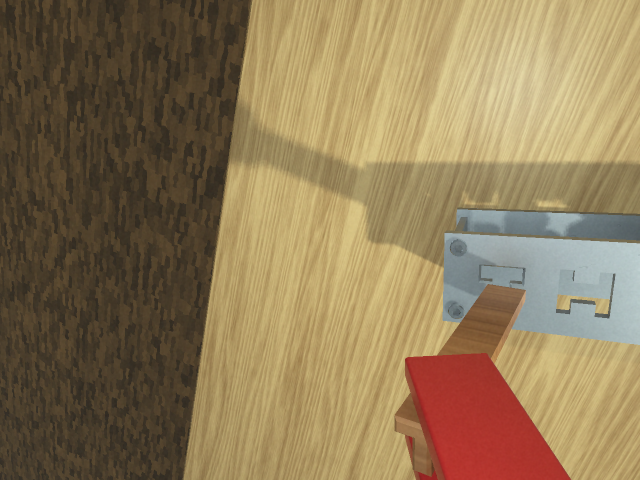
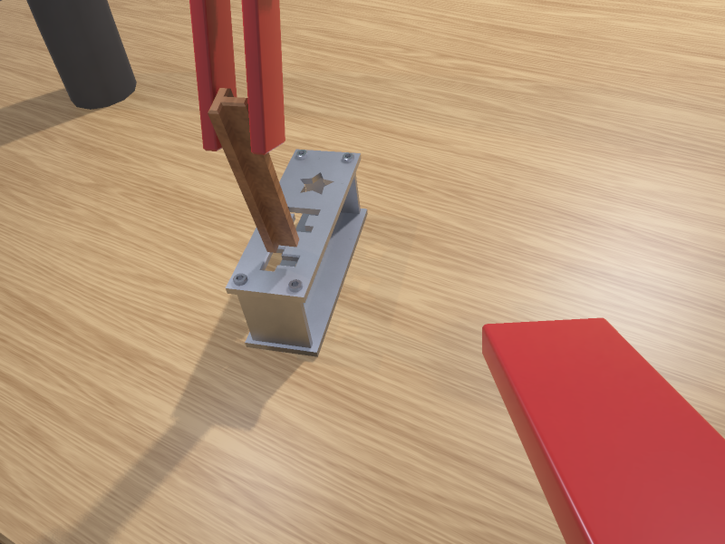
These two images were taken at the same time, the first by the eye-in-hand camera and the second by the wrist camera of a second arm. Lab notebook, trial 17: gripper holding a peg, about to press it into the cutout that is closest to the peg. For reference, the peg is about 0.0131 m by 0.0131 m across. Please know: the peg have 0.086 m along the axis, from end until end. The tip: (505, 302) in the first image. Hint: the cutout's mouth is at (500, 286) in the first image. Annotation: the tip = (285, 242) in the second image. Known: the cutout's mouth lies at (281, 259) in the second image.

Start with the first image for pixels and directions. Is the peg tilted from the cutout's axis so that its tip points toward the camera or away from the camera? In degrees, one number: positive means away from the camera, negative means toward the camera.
-0.4
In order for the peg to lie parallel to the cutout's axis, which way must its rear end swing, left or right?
Right
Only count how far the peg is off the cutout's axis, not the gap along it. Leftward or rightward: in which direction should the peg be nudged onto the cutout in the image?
Leftward
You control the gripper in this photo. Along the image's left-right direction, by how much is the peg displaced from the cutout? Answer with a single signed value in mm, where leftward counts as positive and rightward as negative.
-2 mm
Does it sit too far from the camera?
Yes.
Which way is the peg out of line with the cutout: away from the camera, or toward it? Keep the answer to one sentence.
It is out of line away from the camera.
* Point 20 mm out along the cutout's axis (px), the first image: (498, 307)
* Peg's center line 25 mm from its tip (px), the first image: (489, 332)
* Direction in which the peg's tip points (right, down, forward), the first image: [0.54, -0.27, 0.80]
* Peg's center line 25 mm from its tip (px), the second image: (271, 208)
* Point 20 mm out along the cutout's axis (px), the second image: (273, 227)
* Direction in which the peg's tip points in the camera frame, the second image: [0.13, 0.55, 0.82]
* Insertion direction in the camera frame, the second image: [0.09, 0.69, 0.71]
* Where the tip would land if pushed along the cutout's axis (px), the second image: (288, 256)
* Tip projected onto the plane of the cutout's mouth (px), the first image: (506, 293)
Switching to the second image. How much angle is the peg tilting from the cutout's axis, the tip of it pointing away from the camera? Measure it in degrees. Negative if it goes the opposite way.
9.3
